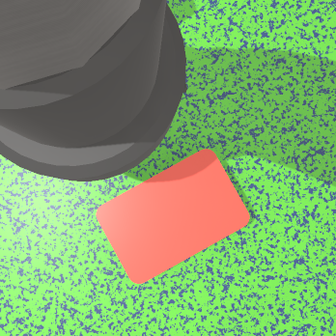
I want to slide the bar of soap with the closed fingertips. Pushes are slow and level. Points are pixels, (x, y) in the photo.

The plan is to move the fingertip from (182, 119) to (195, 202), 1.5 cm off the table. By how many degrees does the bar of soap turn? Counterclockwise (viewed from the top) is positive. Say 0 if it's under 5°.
-32

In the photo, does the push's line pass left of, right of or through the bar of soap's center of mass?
Right of it

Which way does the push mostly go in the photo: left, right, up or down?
down
